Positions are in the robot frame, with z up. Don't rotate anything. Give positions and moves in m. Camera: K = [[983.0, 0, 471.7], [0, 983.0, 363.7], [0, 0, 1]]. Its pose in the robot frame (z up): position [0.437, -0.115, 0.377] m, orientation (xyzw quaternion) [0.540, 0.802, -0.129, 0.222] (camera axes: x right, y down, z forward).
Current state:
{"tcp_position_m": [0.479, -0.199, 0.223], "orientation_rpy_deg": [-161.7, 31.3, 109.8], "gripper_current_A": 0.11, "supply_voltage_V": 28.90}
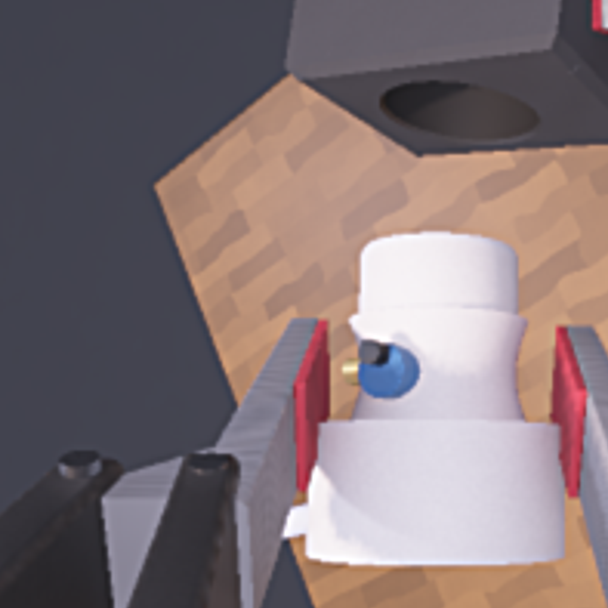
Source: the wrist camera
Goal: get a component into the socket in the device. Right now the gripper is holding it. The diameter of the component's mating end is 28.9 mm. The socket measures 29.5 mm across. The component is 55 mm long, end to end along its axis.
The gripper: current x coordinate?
0.479 m
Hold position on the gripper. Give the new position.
[0.479, -0.199, 0.223]
